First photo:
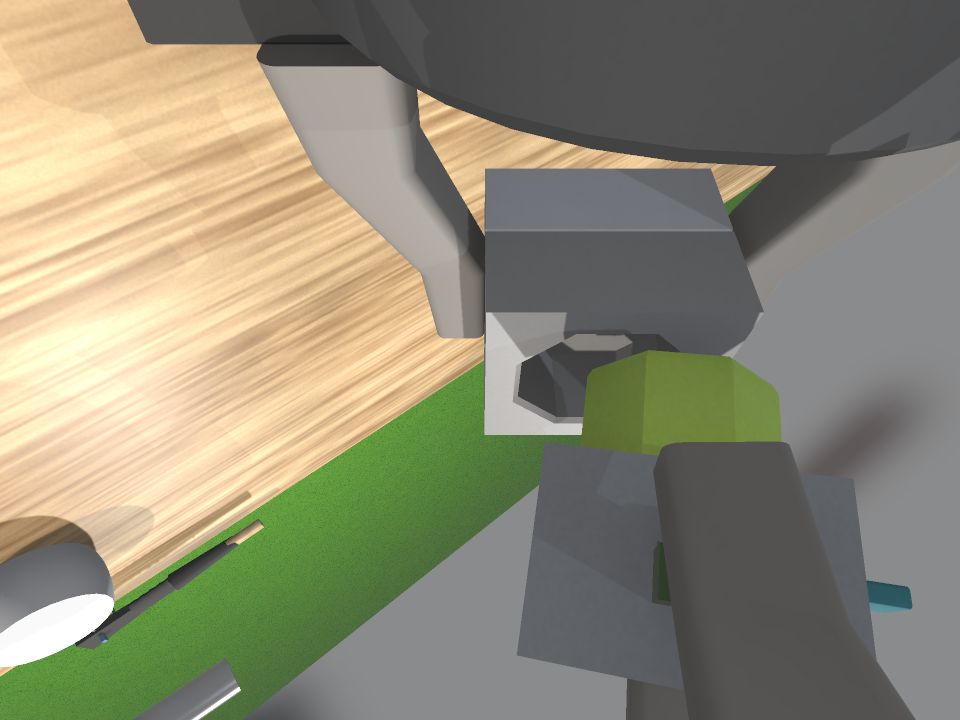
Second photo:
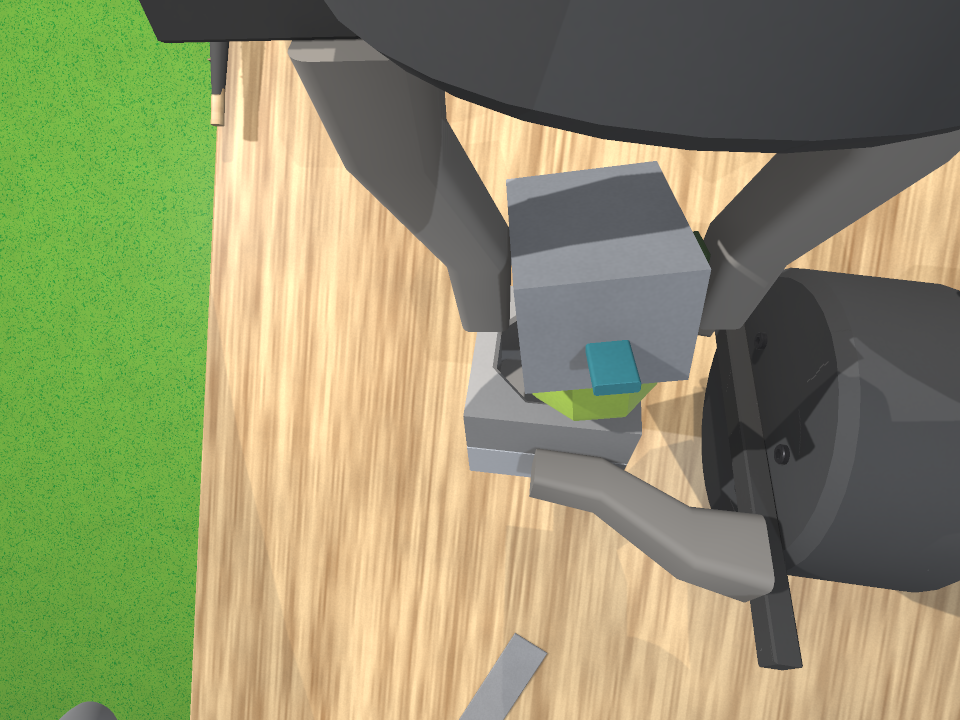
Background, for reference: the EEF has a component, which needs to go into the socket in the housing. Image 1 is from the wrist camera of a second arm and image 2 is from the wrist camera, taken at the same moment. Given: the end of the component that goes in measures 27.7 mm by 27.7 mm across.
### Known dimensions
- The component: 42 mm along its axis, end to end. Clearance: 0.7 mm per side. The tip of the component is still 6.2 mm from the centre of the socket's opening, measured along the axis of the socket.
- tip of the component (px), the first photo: (673, 391)
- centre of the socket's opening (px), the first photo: (599, 384)
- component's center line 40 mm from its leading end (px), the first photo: (667, 668)
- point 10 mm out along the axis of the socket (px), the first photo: (606, 434)
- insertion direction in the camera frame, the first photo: [0.00, -0.83, 0.56]
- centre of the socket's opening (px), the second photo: (556, 351)
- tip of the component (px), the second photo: (590, 374)
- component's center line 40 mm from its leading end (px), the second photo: (593, 225)
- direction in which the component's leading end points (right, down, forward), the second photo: [0.13, 0.70, 0.71]
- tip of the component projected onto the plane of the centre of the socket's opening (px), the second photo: (587, 388)
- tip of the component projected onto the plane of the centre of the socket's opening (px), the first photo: (666, 360)

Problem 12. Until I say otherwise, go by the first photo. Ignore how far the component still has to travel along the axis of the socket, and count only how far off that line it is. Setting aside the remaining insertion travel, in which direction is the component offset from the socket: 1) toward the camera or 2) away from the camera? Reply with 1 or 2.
1

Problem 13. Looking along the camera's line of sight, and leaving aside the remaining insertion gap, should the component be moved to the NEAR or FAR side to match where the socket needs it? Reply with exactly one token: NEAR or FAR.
FAR

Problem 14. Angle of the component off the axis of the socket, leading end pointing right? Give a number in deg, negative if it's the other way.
12

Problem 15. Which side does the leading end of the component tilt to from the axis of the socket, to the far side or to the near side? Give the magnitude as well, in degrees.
near side, 4°

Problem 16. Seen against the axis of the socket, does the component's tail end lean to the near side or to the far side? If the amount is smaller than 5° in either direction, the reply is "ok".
ok

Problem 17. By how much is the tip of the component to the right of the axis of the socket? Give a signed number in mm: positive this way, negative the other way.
11.9

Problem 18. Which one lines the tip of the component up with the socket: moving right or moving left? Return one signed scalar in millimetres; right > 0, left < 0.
-11.9
